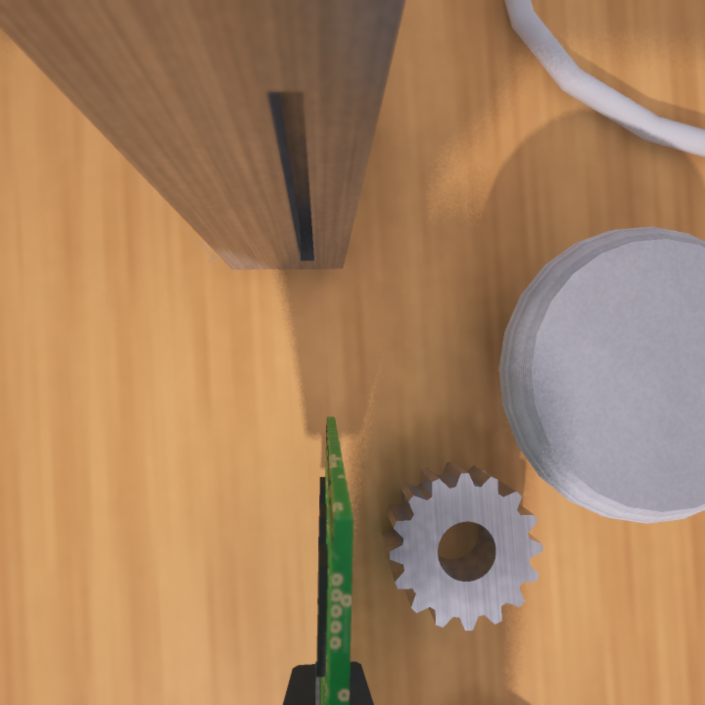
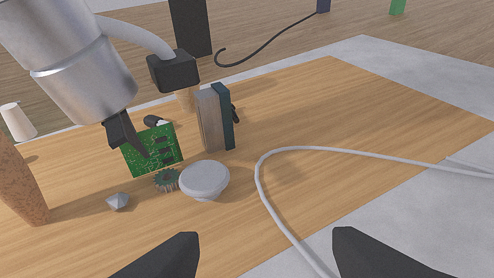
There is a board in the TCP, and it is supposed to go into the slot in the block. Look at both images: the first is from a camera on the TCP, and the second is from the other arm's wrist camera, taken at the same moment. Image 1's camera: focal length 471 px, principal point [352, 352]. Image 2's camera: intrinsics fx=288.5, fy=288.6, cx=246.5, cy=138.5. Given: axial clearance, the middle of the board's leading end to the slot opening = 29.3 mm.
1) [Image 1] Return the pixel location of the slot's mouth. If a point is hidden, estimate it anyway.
[301, 214]
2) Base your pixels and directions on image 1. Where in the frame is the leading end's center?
[334, 446]
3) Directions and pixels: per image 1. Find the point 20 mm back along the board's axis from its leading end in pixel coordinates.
[331, 594]
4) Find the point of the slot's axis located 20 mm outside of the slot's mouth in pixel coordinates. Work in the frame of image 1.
[304, 378]
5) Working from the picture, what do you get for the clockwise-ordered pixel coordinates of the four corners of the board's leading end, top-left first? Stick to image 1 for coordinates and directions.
[326, 416], [335, 416], [353, 514], [333, 514]
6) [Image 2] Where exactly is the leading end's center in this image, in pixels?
[178, 141]
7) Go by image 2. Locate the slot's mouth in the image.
[202, 127]
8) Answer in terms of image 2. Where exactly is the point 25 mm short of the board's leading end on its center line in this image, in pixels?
[154, 149]
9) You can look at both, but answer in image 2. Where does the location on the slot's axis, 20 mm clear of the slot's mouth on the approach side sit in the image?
[184, 133]
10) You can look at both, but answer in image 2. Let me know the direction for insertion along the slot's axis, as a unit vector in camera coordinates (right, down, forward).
[0.89, -0.31, 0.34]
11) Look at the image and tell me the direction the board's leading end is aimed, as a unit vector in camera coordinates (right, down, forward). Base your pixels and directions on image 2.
[0.90, -0.32, 0.28]
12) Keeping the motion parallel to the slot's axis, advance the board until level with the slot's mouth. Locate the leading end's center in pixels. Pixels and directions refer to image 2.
[204, 133]
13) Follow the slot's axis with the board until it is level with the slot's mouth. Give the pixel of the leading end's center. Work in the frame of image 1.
[330, 228]
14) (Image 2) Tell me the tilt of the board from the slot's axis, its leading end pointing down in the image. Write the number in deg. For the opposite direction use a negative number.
-1
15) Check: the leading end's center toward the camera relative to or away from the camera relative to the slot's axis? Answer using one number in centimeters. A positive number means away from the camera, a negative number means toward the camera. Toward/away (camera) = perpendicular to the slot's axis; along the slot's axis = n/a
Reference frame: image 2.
0.04
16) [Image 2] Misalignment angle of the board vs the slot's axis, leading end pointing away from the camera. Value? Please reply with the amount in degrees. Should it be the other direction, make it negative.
-3
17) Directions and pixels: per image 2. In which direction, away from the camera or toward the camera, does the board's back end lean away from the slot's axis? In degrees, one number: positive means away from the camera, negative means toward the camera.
3
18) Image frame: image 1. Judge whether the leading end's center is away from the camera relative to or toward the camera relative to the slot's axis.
Away
